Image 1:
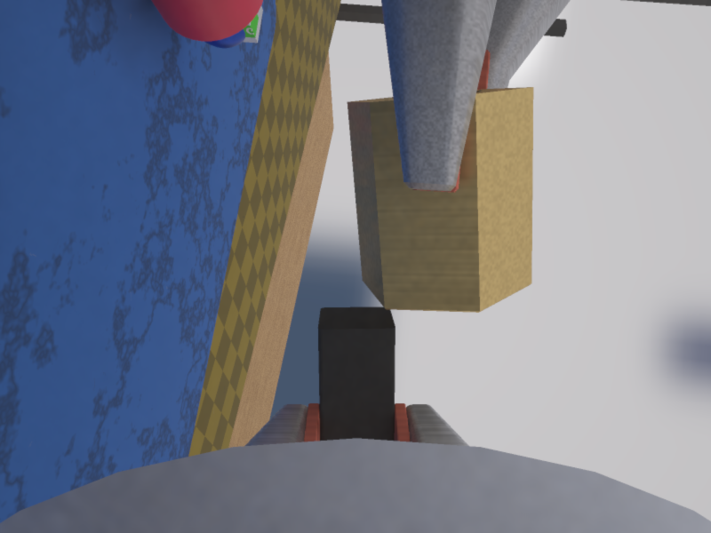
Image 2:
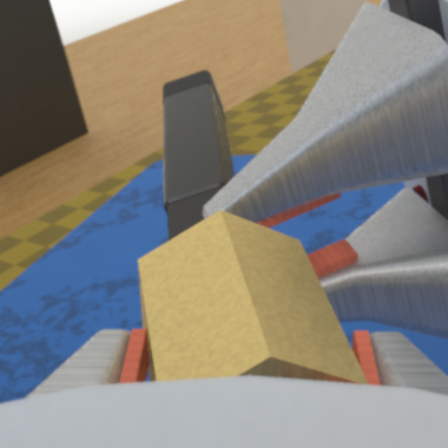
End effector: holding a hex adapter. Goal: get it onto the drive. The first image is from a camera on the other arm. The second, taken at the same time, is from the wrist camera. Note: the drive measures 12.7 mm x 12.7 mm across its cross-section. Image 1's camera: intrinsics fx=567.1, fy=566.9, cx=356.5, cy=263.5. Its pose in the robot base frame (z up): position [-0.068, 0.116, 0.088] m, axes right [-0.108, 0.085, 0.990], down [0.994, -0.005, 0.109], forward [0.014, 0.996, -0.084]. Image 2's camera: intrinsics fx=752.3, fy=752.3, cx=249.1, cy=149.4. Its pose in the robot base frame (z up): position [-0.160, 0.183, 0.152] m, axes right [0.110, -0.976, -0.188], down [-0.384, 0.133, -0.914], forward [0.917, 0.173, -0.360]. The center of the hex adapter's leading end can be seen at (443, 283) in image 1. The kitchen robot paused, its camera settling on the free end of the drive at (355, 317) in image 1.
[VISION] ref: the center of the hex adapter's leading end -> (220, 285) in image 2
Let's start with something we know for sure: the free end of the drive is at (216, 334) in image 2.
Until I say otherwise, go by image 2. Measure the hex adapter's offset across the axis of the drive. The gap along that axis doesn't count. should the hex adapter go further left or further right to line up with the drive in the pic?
further left

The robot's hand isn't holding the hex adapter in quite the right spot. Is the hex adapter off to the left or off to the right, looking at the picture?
It's off to the right.

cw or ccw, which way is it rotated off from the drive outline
cw

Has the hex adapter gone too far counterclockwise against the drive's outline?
No

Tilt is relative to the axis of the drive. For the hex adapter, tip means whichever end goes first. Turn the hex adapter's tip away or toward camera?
away

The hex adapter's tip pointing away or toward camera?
toward

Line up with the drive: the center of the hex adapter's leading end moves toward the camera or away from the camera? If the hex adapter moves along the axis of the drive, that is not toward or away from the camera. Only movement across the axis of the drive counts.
Away

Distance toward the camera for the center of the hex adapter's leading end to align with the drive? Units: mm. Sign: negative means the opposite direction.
-14.9
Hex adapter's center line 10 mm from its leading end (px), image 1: (440, 223)
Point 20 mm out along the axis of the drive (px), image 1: (355, 201)
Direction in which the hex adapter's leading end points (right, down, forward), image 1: [0.08, 0.95, 0.30]
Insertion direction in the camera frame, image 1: [0.00, 0.98, 0.20]
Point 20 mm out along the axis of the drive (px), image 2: (225, 426)
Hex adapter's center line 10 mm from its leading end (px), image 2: (233, 331)
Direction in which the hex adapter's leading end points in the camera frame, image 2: [-0.22, -0.47, 0.86]
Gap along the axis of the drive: 7.0 mm
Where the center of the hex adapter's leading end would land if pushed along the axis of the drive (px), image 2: (217, 259)
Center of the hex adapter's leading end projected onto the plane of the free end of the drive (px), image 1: (442, 325)

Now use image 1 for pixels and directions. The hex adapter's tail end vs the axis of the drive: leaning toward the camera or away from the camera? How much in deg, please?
6° toward

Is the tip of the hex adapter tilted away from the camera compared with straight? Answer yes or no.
yes
